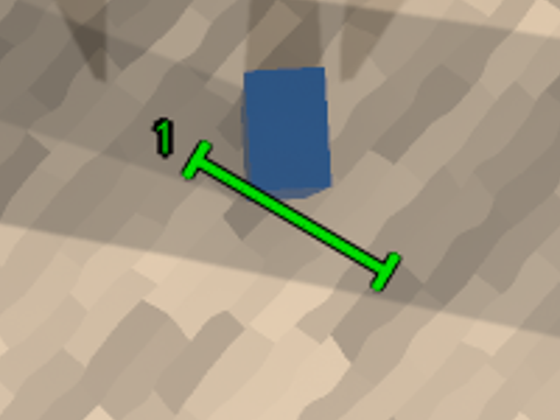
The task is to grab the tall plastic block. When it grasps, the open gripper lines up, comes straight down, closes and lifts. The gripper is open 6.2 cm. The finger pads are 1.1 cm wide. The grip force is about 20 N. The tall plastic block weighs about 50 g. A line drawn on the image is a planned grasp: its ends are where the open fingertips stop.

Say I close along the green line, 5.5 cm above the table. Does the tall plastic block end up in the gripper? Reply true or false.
false
